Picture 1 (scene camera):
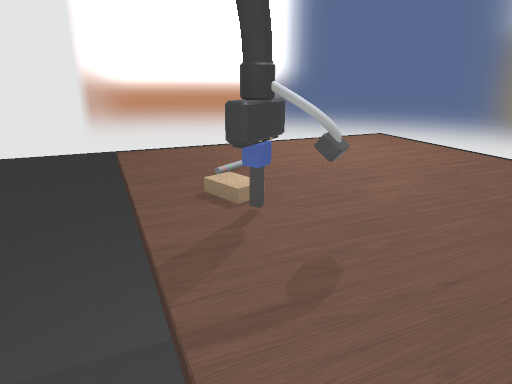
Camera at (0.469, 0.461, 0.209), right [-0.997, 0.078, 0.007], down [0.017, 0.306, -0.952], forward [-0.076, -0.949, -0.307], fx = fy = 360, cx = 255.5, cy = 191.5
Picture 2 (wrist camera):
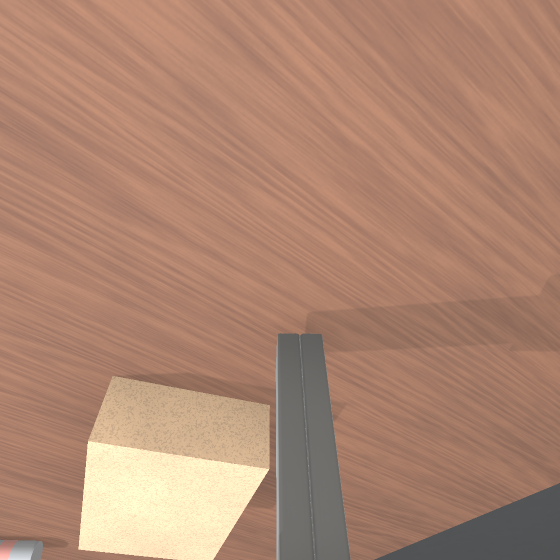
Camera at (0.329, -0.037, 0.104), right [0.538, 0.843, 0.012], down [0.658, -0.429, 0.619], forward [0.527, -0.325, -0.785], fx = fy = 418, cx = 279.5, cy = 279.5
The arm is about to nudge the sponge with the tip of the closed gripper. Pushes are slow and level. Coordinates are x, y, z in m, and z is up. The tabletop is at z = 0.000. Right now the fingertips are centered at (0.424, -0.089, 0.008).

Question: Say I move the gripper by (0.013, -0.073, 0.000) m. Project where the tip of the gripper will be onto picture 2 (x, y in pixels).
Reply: (163, 434)

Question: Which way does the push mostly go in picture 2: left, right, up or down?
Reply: left

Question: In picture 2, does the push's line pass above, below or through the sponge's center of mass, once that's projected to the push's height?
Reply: Above it

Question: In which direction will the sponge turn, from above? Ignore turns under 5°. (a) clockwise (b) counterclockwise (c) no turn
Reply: b
